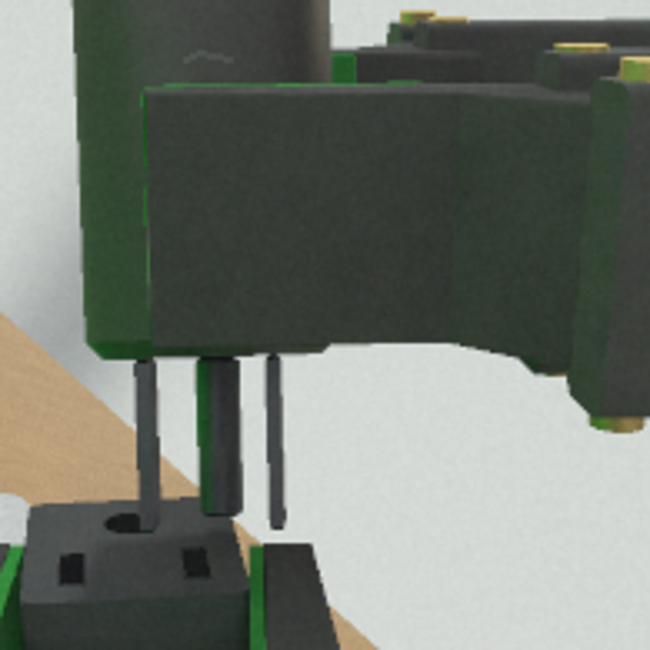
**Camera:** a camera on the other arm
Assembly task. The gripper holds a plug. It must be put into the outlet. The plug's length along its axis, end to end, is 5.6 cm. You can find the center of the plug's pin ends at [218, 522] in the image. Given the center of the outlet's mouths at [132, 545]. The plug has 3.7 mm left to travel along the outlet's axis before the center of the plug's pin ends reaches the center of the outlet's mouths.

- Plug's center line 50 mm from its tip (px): [202, 32]
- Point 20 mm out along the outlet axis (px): [125, 364]
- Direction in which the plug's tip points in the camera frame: [0.03, 1.00, 0.06]
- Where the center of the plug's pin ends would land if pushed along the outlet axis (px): [218, 554]
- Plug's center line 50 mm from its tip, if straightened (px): [212, 17]
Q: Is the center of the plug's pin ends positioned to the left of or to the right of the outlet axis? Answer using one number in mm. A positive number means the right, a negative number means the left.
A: 9.1
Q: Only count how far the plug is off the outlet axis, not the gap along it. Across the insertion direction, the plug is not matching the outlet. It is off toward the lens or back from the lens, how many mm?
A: Toward the lens, 2.8 mm.
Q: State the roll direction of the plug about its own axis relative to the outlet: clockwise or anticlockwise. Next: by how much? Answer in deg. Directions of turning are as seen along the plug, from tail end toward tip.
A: Clockwise, 9°
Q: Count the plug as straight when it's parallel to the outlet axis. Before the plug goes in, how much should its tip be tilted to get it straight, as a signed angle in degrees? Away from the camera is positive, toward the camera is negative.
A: +17°
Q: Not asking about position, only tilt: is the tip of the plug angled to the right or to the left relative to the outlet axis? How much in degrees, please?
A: Right, 1°
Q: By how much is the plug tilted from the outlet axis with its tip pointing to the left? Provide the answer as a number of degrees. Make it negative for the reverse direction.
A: -1
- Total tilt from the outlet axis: 17°
